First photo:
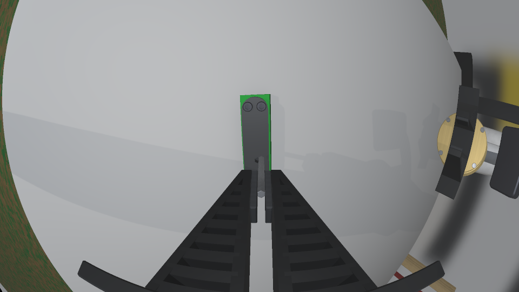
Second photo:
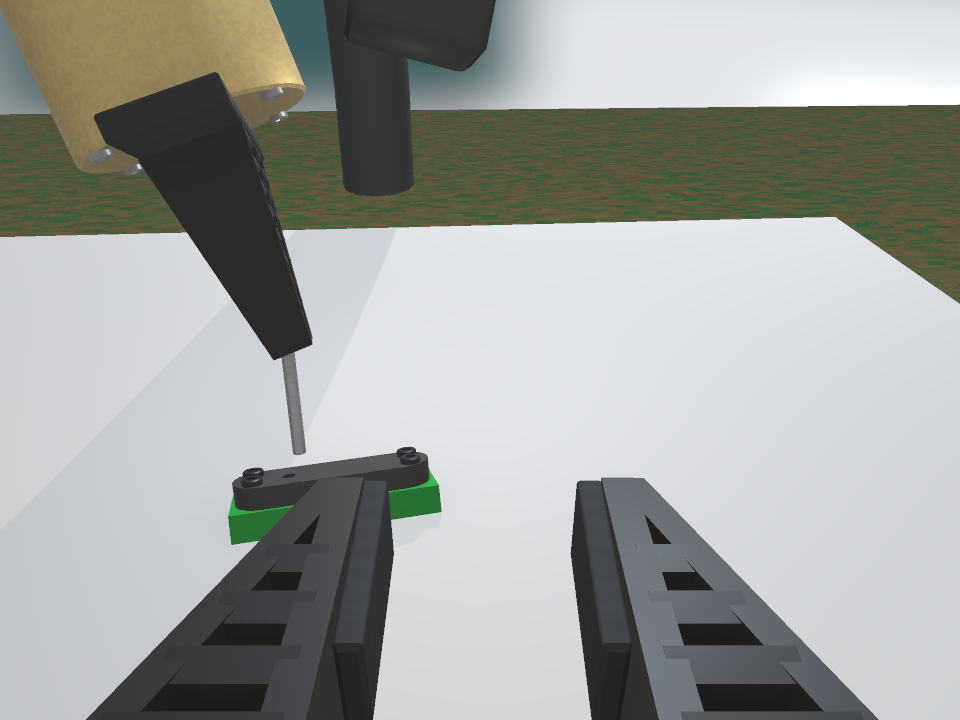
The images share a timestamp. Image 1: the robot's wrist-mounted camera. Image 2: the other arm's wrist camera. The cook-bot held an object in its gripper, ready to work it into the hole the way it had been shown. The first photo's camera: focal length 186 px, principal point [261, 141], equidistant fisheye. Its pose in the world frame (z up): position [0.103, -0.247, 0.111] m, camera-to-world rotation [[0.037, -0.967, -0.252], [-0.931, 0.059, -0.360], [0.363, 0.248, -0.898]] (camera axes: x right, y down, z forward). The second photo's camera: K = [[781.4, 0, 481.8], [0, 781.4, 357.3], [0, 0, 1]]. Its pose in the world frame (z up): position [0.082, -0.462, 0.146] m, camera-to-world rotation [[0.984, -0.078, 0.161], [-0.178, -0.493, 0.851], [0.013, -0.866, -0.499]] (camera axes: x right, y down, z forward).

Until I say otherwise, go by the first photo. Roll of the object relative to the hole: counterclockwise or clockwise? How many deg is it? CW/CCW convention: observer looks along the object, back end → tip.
Can't tell exactly from this view: probably between 8 degrees clockwise and 33 degrees counterclockwise. I'd look again from closer, or from another side.
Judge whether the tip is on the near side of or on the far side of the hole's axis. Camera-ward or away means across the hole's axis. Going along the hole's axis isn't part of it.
Near side
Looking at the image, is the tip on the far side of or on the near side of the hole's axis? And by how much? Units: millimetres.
3.7 mm to the near side
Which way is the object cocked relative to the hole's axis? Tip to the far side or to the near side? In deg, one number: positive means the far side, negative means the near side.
0
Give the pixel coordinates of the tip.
[261, 158]
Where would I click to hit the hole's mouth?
[257, 160]
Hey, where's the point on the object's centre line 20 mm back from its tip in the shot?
[261, 173]
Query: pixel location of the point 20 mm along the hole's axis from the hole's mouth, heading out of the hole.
[256, 174]
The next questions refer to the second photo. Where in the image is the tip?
[299, 453]
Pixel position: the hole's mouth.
[289, 475]
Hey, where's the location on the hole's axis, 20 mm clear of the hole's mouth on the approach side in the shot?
[280, 405]
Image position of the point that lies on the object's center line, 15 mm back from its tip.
[293, 399]
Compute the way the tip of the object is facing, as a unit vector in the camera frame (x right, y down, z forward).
[0.08, 0.98, 0.16]
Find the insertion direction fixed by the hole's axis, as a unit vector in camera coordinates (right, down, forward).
[0.08, 0.98, 0.16]
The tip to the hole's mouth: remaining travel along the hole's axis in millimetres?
6.5 mm
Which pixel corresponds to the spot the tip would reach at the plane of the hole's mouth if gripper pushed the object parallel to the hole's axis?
[302, 476]
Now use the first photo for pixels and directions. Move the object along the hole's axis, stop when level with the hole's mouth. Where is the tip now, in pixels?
[261, 154]
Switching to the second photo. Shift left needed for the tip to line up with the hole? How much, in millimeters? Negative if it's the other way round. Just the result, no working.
+3.5
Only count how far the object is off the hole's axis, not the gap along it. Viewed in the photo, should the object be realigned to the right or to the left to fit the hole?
Left
